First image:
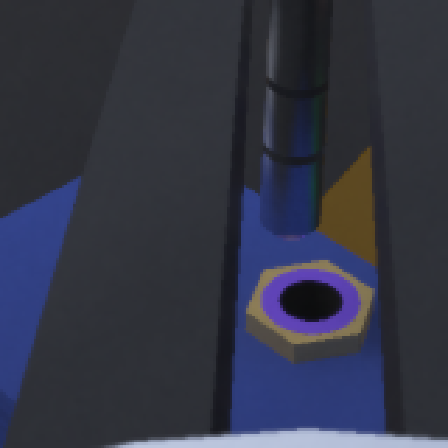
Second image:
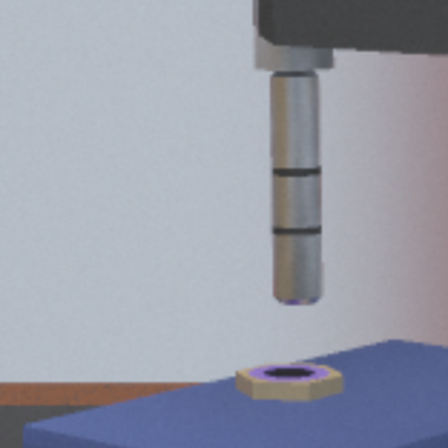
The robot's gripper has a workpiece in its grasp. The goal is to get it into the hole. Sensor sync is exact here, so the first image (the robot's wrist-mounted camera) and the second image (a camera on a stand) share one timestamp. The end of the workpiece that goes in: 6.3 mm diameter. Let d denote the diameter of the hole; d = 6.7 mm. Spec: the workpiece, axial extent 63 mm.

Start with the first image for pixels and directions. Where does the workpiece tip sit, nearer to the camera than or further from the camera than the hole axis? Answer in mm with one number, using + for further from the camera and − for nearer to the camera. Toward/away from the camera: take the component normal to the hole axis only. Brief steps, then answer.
The first image: lower end at [289, 226], hole at [310, 300]
The second image: lower end at [297, 302], hole at [289, 373]
Let g be the gap along the axis, d the offset away from the first image's camera, and s the offset to the right in the first image
s ≈ -2.5 mm
In the first image it looks 6.9 mm out along the axis: 0.8 g + 0.6 d = 6.9
In the second image it looks 1.2 mm across the axis (right is positive): -1.0 d - 0.04 s = 1.2
Solving: g = 9.4 mm, d = -1.1 mm
Answer: -1.1
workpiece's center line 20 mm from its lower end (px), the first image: [299, 50]
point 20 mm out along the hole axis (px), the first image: [317, 129]
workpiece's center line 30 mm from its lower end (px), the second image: [294, 68]
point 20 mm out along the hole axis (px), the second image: [287, 218]
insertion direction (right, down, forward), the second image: [0.01, 1.00, 0.03]
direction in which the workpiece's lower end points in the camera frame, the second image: [0.02, 1.00, 0.01]
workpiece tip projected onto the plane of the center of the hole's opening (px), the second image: [298, 376]
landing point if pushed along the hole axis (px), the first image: [287, 307]
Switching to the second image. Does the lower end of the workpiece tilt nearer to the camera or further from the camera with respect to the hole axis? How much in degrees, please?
nearer, 1 degree
